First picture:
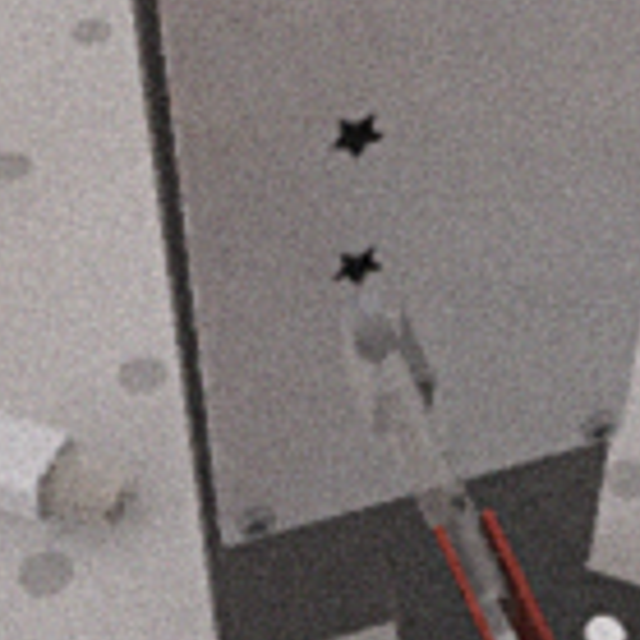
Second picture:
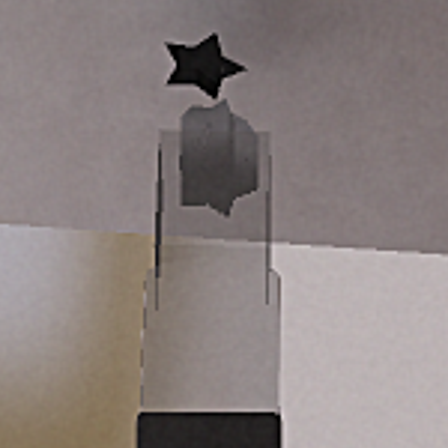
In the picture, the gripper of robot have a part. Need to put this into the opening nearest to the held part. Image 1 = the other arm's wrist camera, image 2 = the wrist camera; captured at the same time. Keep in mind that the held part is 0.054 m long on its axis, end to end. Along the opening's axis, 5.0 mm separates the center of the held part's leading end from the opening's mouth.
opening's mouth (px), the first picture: (357, 267)
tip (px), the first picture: (357, 302)
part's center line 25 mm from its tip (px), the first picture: (416, 438)
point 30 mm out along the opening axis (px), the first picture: (430, 418)
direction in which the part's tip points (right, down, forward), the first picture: [-0.36, -0.78, 0.52]
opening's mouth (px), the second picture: (202, 66)
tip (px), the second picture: (216, 119)
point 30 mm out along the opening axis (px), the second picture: (168, 310)
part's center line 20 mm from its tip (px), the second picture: (212, 282)
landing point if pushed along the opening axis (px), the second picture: (221, 81)
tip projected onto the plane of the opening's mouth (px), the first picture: (346, 278)
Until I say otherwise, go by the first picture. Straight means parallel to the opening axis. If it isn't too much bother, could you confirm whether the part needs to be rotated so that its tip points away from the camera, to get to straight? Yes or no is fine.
Yes
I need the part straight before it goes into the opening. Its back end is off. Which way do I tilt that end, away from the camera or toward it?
Toward the camera.
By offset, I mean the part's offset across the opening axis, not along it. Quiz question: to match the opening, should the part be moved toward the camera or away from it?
Toward it
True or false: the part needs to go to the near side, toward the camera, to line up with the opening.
True
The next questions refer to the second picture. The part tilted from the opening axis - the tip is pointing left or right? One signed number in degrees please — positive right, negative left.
-4.3
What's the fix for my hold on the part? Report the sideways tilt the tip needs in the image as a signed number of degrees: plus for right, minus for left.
4.3°
